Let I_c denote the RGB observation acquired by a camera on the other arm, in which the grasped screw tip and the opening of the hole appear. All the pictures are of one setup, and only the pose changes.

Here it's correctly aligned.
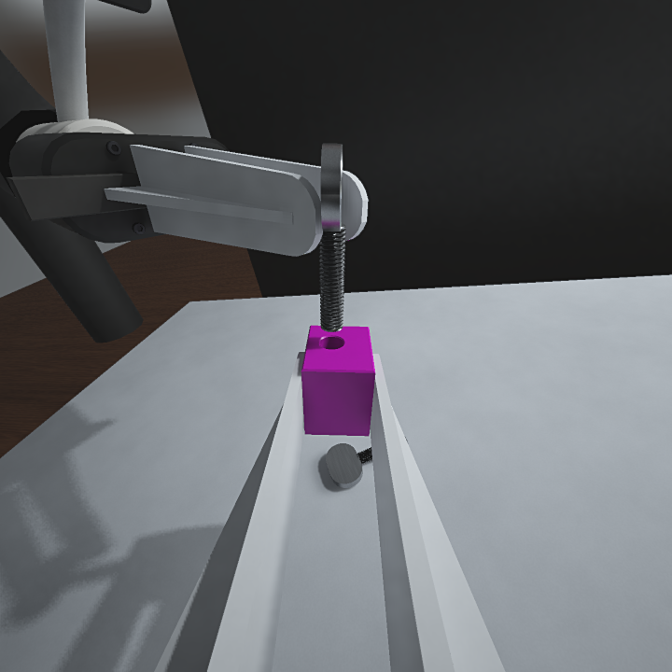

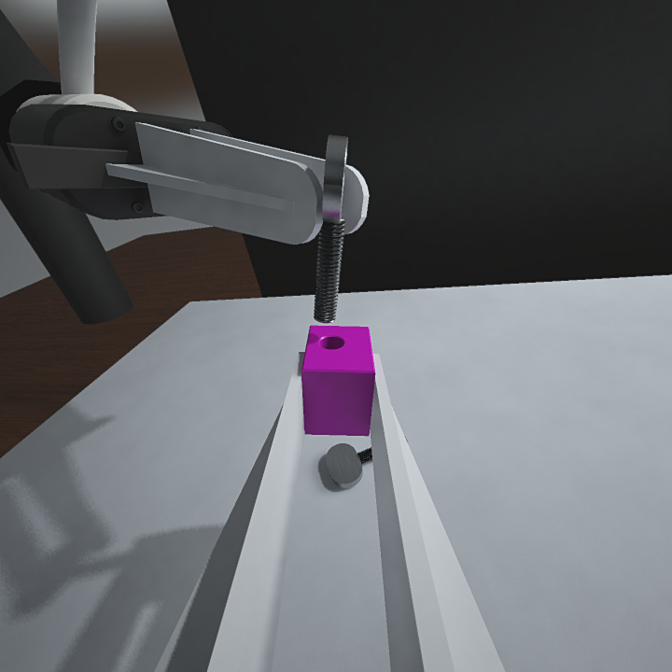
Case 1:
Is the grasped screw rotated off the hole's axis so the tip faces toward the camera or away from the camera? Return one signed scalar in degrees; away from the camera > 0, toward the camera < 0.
0
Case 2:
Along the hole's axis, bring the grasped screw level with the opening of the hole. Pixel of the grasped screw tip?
x=324, y=337
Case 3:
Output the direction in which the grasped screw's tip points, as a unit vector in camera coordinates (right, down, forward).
[-0.09, 0.85, 0.52]

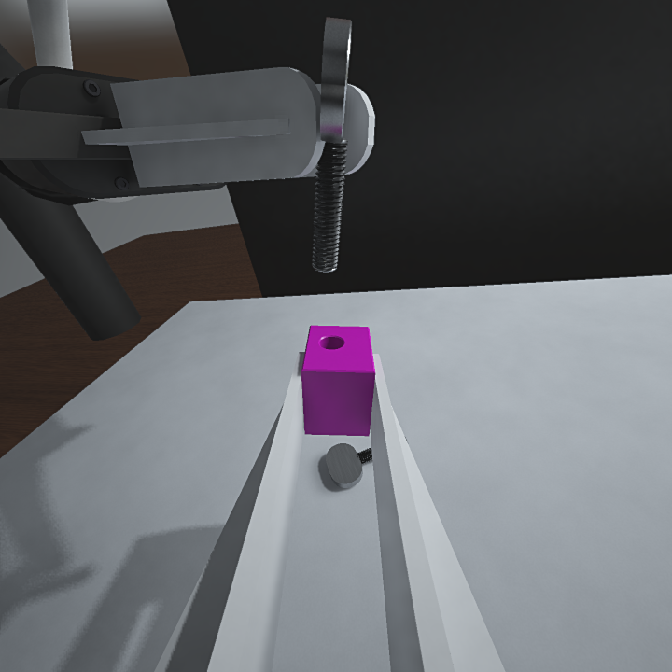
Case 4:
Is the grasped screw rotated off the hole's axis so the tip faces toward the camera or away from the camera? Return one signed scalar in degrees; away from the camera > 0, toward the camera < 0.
+6
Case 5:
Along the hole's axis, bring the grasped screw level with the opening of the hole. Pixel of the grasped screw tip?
x=324, y=341
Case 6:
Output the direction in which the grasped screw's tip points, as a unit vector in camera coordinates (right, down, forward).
[-0.08, 0.79, 0.61]

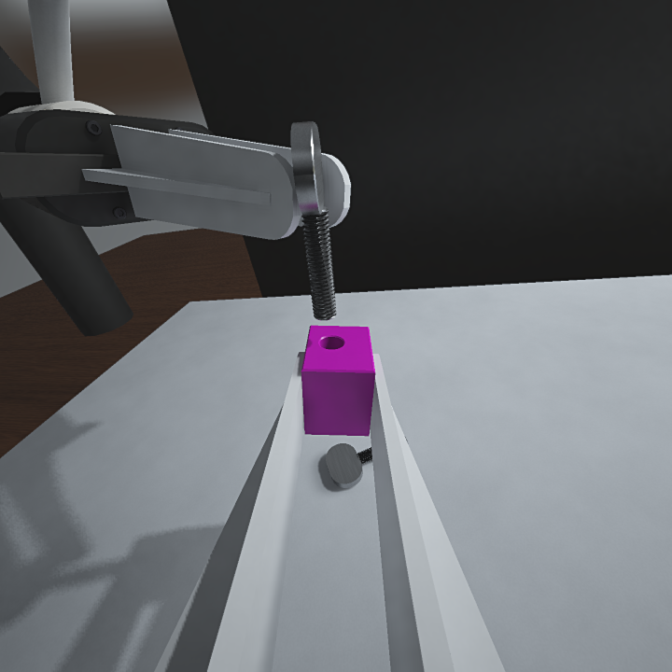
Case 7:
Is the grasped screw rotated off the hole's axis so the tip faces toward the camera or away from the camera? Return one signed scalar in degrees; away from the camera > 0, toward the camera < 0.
+1
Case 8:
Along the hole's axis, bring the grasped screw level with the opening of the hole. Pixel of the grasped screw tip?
x=325, y=341
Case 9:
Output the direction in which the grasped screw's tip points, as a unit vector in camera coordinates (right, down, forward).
[0.07, 0.85, 0.53]

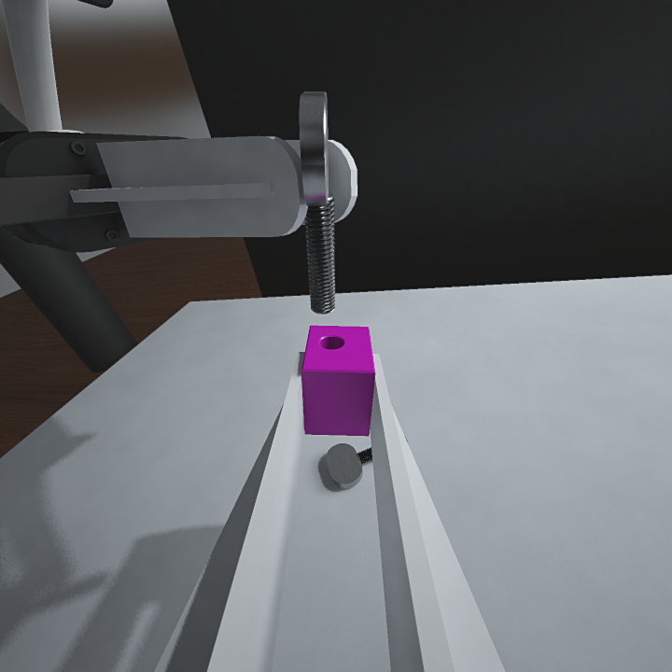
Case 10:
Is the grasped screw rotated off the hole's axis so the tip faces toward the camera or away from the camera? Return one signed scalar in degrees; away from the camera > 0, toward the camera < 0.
+9
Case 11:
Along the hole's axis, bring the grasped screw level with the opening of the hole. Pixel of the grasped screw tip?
x=323, y=348
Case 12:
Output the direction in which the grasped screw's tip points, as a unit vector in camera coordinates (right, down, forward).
[0.01, 0.76, 0.65]

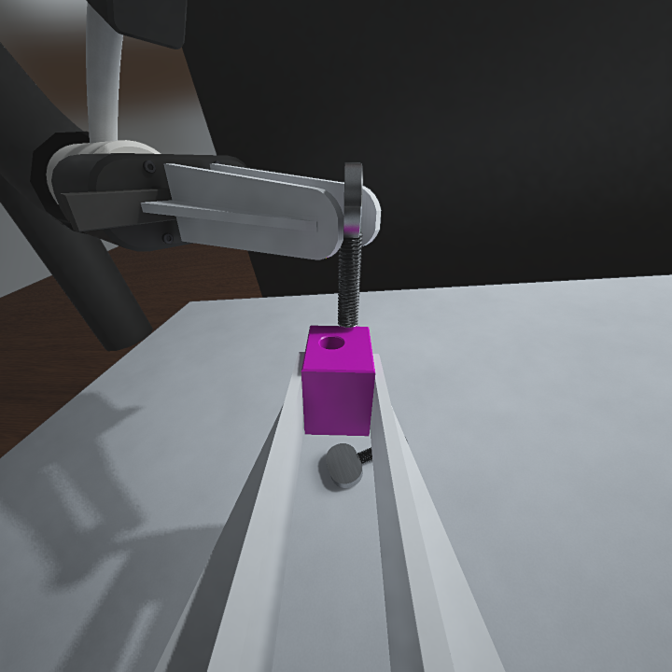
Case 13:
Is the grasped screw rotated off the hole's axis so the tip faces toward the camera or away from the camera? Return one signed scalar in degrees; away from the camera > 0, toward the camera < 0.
-1
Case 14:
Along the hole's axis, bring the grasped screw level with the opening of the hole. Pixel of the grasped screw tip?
x=347, y=327
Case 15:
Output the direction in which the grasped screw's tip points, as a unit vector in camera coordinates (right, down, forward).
[-0.01, 0.86, 0.50]

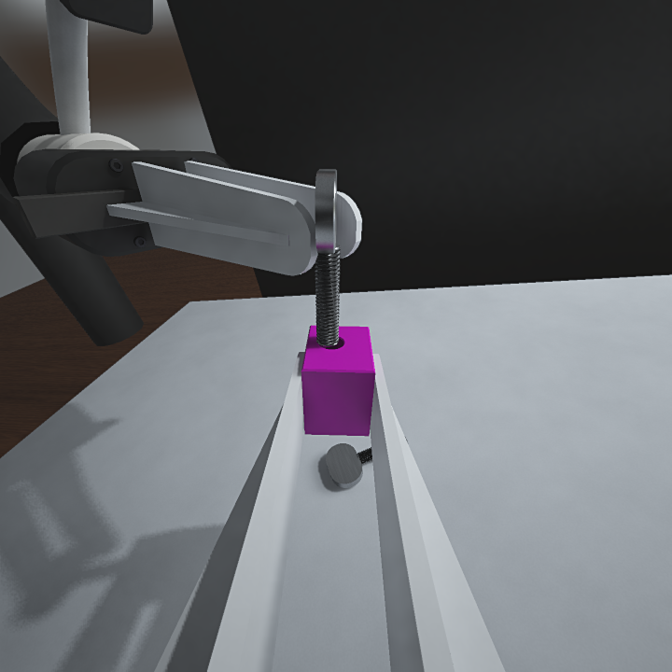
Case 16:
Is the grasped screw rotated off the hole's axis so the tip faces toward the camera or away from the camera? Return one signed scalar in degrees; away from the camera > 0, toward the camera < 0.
0
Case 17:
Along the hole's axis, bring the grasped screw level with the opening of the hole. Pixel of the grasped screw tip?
x=327, y=341
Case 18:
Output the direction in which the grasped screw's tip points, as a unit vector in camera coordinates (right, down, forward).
[-0.01, 0.85, 0.52]

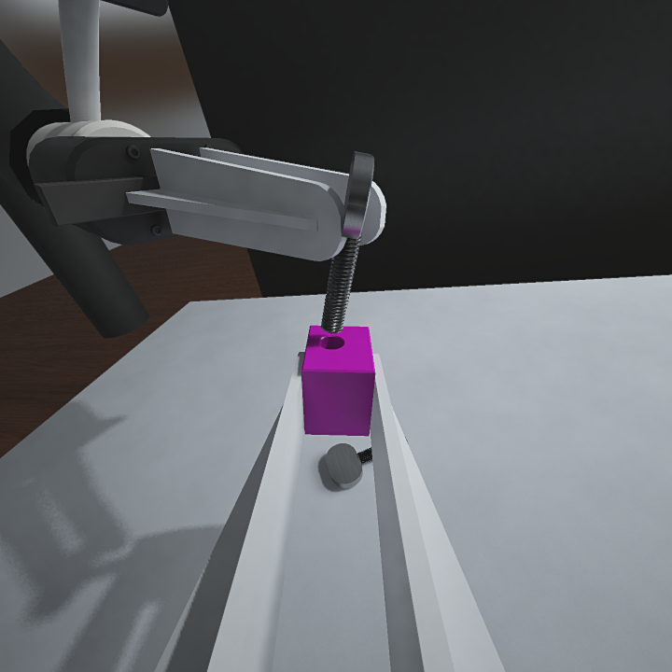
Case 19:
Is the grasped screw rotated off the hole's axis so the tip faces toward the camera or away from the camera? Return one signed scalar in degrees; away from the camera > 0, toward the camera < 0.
+1
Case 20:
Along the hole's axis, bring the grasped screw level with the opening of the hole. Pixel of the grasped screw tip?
x=331, y=339
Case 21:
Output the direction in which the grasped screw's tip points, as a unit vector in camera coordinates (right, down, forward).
[-0.16, 0.83, 0.53]
